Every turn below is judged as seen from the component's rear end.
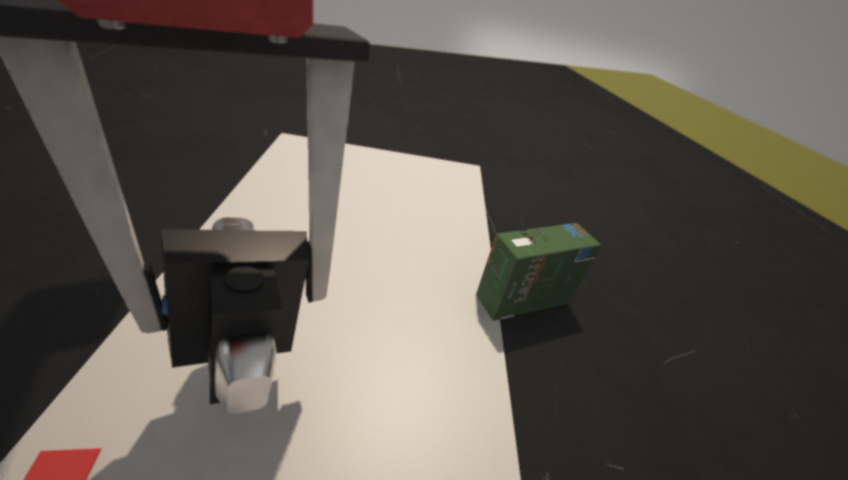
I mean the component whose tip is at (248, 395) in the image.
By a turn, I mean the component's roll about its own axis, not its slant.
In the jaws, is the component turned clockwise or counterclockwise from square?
Counterclockwise
